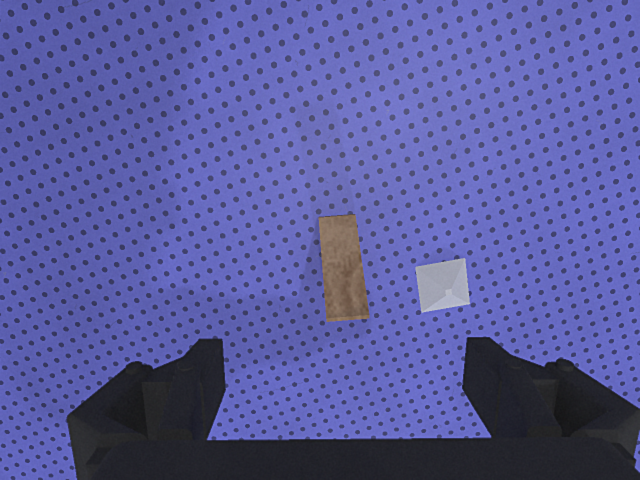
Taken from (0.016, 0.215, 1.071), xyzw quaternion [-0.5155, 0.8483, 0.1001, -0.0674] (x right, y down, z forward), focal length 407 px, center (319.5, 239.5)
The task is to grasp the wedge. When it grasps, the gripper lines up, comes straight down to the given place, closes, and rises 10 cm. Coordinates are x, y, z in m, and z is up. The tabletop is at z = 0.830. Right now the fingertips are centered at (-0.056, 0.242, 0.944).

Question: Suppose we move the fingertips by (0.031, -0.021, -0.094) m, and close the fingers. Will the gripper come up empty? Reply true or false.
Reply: true

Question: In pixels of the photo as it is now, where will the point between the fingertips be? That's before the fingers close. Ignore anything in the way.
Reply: (341, 212)

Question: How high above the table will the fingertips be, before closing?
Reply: 0.020 m

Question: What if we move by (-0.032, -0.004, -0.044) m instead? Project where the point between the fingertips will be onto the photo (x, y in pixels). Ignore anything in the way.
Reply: (376, 365)

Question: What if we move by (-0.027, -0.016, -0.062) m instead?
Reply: (387, 328)

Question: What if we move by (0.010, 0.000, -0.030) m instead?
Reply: (328, 306)

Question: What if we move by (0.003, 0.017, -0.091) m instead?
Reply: (304, 288)

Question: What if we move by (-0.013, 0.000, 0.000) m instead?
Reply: (360, 393)

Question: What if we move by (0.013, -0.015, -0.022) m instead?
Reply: (359, 291)

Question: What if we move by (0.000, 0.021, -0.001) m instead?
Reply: (293, 386)

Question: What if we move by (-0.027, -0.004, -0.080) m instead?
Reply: (362, 322)
